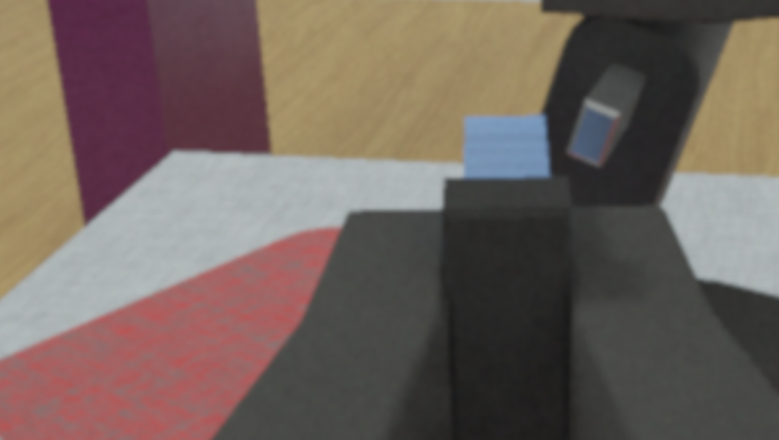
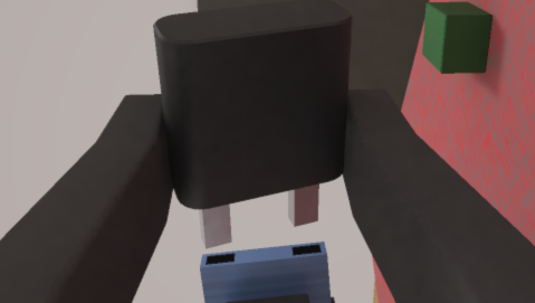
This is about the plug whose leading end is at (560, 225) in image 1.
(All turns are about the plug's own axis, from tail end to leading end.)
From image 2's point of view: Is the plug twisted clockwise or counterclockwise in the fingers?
counterclockwise
